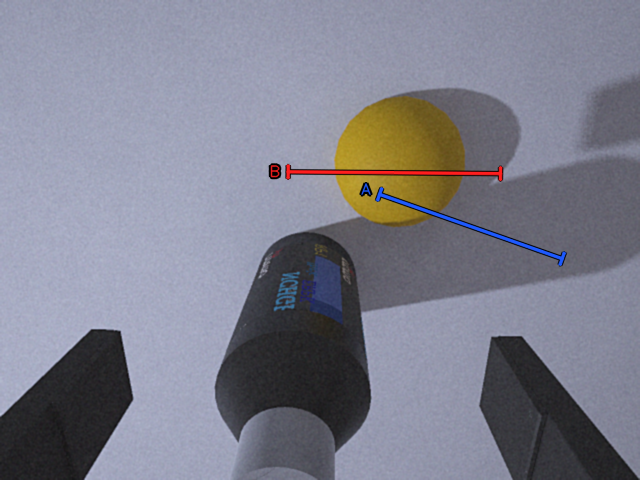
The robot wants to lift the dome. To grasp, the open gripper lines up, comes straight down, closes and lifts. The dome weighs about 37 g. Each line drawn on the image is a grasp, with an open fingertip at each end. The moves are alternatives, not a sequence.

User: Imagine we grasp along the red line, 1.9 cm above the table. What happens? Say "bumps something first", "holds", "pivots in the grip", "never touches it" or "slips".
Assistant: slips

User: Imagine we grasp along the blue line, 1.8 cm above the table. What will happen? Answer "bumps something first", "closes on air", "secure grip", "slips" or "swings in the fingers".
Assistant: bumps something first
